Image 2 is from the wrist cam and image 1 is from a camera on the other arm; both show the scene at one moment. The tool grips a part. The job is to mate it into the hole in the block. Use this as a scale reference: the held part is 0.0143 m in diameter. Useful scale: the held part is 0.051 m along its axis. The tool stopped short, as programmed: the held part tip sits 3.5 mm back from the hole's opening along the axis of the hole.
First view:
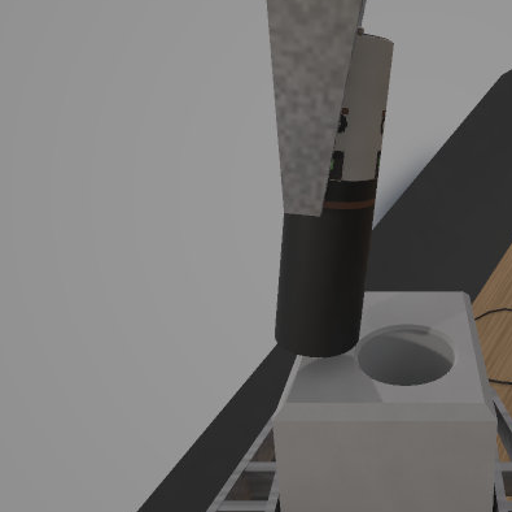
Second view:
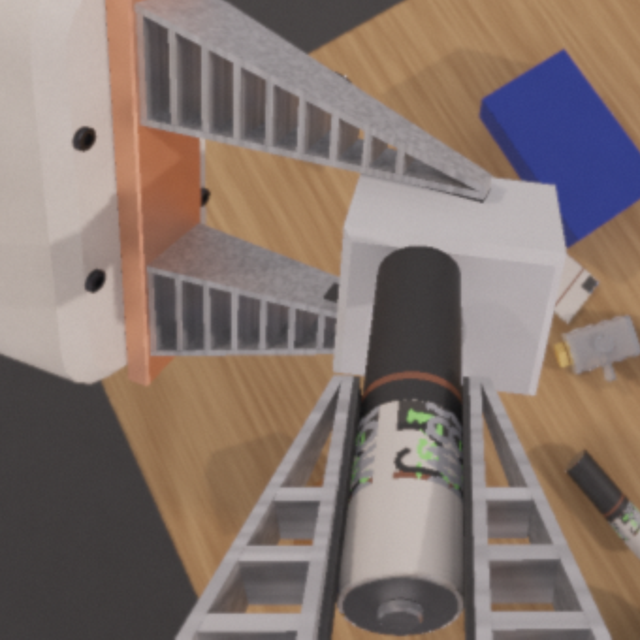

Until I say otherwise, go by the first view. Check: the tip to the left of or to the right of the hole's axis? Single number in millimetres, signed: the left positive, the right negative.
15
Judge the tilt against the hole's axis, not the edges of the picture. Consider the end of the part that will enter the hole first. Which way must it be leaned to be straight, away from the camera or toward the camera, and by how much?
Away from the camera, 2°
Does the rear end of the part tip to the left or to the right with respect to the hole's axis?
Right
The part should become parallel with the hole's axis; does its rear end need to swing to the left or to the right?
Left
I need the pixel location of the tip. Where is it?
(317,336)
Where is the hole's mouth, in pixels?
(406,351)
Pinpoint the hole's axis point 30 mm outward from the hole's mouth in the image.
(405,186)
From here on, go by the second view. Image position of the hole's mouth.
(416,331)
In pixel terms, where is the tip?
(419,275)
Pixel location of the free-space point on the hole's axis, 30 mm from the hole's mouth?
(397,477)
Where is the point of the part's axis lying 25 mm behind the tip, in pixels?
(411,406)
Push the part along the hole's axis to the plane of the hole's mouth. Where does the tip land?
(421,262)
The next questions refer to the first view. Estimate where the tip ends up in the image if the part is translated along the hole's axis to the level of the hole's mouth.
(318,354)
